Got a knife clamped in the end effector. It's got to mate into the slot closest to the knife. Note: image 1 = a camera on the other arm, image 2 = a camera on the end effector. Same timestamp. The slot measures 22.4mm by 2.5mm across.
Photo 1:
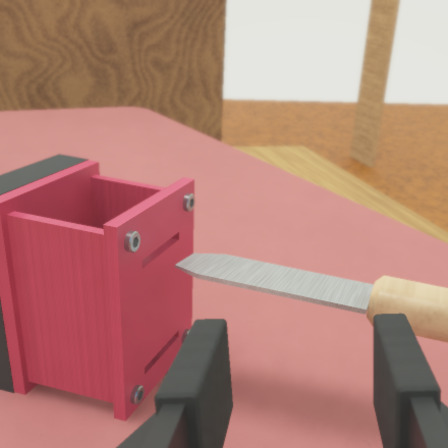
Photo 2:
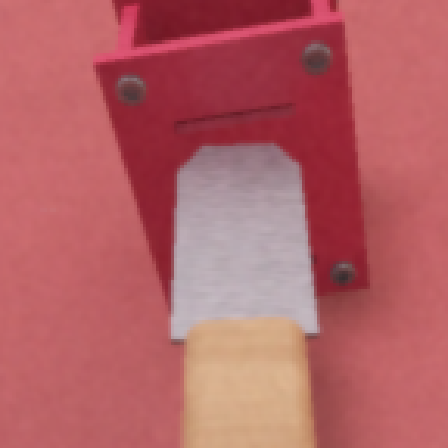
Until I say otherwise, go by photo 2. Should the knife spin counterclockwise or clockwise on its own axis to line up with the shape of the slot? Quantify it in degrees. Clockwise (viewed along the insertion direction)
8° counterclockwise
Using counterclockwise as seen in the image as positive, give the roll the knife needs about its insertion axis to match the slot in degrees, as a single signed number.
8
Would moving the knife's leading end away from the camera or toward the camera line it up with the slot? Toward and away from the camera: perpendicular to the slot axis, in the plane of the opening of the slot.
Toward
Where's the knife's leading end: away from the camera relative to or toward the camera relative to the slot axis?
Away
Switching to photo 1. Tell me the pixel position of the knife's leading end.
(184, 259)
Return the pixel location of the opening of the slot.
(161, 249)
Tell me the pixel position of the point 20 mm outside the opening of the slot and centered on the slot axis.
(229, 263)
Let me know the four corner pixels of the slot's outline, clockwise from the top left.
(141, 260), (179, 231), (179, 239), (142, 268)
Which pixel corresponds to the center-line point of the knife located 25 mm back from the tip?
(270, 277)
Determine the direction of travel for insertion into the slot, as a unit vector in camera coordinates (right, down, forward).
[-0.96, -0.20, 0.17]
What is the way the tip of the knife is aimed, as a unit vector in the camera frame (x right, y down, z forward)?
[-0.97, -0.20, 0.15]
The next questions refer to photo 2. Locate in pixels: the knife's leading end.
(238, 146)
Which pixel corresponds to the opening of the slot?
(234, 118)
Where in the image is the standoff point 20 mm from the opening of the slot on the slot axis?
(234, 177)
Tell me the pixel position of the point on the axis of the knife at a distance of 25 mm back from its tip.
(241, 227)
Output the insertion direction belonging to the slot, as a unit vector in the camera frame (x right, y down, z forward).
[-0.02, -0.75, 0.67]
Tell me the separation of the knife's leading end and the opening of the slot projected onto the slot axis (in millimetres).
7
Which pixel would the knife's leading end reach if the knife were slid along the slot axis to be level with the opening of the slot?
(238, 128)
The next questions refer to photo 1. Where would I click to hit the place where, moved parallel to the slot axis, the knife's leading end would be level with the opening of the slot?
(162, 255)
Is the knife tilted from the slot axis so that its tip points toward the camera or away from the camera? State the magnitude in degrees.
1° toward
